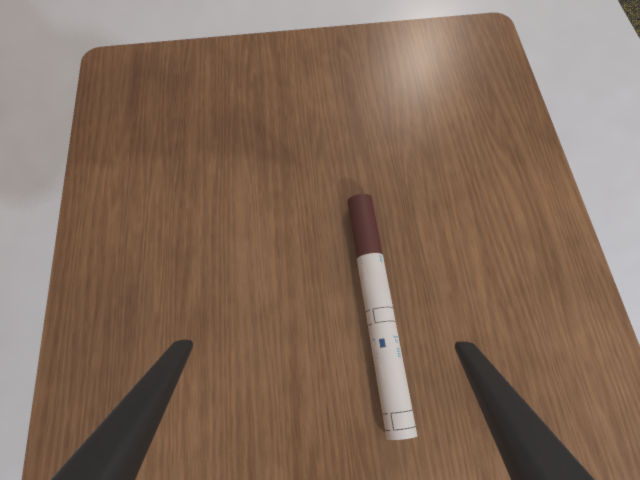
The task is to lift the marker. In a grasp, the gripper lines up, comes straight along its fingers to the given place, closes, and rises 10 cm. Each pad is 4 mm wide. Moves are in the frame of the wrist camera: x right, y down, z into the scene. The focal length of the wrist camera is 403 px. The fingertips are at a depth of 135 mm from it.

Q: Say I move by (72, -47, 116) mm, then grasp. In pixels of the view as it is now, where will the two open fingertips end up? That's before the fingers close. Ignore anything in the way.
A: (366, 220) and (507, 220)

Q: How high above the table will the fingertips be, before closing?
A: 11 mm

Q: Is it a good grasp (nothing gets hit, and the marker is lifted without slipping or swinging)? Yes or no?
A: No
